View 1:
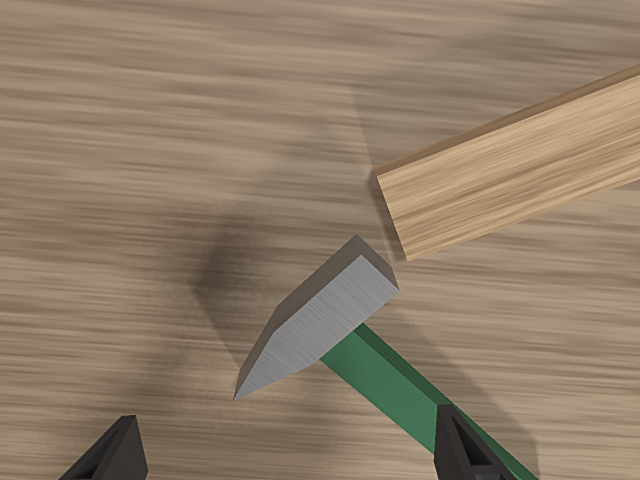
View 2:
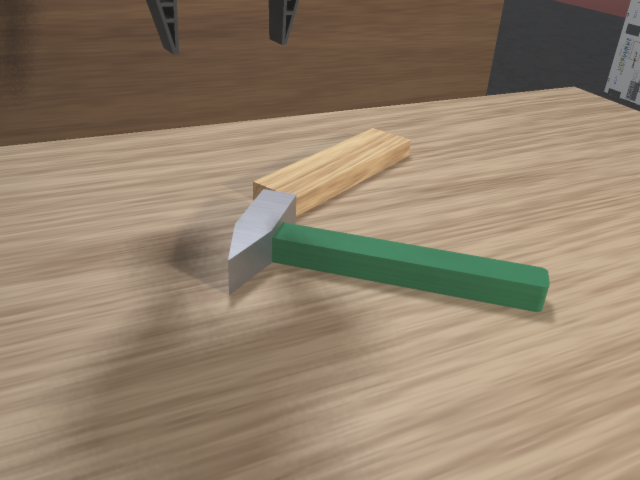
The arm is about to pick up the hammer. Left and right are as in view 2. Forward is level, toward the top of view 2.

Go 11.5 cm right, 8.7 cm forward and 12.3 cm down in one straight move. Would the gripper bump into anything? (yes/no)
yes
